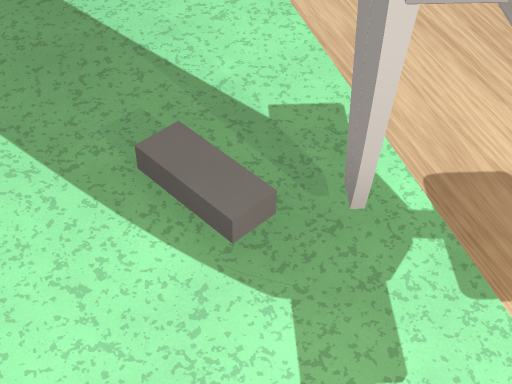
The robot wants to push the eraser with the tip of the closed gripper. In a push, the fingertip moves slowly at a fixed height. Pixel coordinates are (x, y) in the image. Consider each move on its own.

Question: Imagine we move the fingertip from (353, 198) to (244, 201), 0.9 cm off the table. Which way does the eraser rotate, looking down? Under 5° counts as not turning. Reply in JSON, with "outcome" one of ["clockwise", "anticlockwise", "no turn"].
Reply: {"outcome": "clockwise"}

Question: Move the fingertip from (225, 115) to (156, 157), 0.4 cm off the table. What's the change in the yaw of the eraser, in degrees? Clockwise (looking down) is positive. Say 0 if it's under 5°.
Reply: -34

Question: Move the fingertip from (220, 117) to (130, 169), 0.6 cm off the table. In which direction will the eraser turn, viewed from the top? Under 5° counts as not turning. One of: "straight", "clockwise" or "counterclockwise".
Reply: counterclockwise

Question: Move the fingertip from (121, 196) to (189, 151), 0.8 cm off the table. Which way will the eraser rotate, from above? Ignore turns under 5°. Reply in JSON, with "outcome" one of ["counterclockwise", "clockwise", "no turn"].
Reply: {"outcome": "clockwise"}

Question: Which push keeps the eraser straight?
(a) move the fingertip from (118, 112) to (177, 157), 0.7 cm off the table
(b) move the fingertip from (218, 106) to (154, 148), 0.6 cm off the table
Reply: (a)

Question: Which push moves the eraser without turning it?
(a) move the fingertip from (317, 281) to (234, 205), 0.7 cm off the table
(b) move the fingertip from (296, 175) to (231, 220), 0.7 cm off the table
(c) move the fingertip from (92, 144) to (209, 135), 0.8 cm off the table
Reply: (a)

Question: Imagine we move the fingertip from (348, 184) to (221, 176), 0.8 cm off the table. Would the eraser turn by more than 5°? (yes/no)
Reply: yes

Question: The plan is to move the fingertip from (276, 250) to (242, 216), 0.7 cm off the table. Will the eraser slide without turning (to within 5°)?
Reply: Yes.

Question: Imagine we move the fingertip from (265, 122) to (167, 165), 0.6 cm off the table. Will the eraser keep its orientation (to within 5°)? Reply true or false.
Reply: false

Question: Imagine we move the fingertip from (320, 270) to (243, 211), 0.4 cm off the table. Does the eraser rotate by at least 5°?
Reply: No

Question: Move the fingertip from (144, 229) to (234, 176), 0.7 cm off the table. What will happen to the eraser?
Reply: It slides, and turns counterclockwise by about 40° (seen from above).

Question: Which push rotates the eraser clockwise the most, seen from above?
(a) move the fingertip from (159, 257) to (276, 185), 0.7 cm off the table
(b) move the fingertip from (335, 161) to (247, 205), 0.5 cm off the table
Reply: (b)
